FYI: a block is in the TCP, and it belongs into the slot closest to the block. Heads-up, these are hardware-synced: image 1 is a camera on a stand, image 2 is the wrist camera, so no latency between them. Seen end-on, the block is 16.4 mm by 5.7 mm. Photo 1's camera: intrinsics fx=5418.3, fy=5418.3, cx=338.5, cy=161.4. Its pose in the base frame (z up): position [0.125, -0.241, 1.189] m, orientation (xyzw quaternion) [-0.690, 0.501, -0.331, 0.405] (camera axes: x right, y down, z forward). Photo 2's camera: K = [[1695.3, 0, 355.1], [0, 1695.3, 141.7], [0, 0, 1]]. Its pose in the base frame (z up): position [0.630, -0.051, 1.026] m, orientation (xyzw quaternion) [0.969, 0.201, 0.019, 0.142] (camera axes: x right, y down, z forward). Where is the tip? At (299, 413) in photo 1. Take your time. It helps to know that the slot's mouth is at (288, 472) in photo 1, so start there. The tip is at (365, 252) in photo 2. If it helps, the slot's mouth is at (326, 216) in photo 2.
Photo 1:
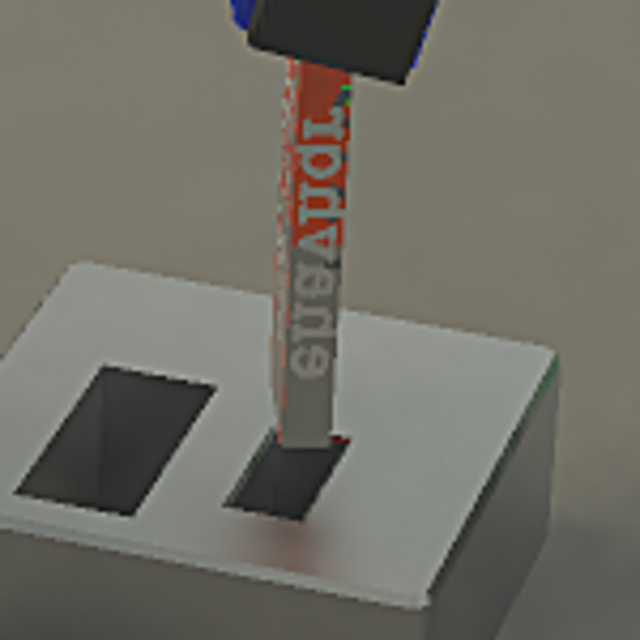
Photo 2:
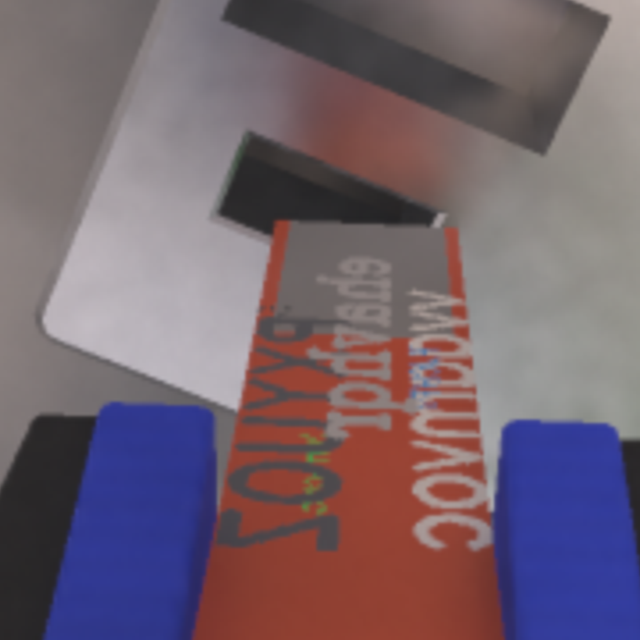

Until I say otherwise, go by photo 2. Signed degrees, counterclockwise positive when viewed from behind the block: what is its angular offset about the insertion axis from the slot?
+21.1
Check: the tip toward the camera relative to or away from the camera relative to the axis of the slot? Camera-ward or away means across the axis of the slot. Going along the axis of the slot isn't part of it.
Away
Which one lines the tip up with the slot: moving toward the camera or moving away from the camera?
Toward
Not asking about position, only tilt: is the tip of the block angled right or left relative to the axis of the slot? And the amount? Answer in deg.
0.0°
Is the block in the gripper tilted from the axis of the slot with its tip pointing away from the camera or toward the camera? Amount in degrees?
0.0°
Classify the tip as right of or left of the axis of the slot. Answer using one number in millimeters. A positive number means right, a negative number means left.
+3.8
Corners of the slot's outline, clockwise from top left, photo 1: (277, 426), (346, 440), (299, 518), (228, 504)
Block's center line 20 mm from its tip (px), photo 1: (308, 260)
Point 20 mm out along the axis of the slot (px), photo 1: (296, 319)
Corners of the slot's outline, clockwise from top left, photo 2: (250, 137), (438, 215), (401, 293), (216, 216)
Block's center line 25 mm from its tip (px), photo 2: (360, 364)
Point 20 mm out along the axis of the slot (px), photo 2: (318, 294)
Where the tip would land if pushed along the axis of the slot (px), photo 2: (366, 231)
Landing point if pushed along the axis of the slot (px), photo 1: (297, 455)
